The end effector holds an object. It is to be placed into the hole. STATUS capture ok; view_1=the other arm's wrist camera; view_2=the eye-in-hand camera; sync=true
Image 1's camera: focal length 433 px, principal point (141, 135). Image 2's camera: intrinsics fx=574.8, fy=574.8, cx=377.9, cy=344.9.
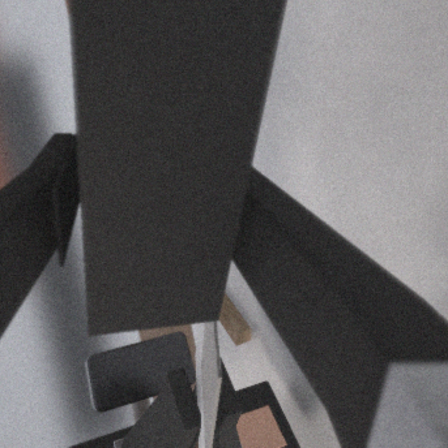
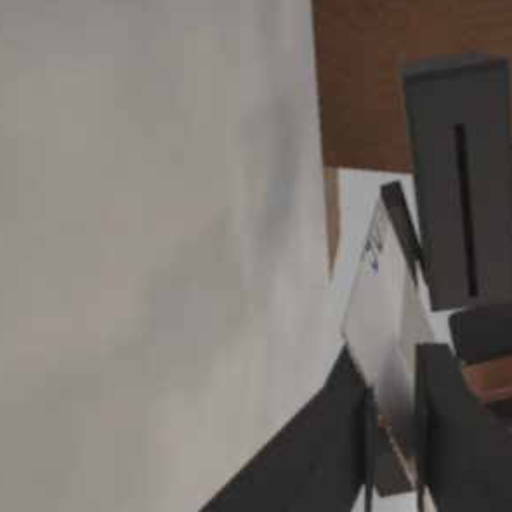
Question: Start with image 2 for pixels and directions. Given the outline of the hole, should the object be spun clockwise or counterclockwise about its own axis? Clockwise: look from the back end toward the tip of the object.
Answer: clockwise
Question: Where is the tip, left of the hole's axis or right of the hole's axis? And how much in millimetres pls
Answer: left, 21.8 mm
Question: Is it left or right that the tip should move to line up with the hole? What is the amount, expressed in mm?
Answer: right, 21.8 mm
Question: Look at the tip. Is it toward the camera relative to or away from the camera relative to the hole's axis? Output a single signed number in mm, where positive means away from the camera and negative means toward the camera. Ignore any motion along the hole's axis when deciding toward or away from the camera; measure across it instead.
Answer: +11.6
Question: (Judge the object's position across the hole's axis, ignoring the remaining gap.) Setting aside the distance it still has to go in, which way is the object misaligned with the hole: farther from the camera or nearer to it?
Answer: Farther
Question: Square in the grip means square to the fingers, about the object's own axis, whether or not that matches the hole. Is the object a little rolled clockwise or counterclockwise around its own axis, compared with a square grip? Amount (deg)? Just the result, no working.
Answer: counterclockwise, 21.2 degrees
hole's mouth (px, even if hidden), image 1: (136, 232)
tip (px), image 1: (212, 282)
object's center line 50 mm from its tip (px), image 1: (203, 373)
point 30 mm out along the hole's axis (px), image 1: (134, 296)
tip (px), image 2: (409, 276)
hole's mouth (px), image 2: (467, 216)
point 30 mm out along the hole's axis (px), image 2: (480, 248)
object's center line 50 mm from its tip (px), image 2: (404, 354)
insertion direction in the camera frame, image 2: [0.01, -0.48, 0.88]
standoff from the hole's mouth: 8.3 mm
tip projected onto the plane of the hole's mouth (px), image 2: (409, 266)
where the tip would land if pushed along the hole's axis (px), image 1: (215, 262)
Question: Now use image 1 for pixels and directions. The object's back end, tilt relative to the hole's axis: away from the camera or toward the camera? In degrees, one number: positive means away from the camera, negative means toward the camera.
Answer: +1.0
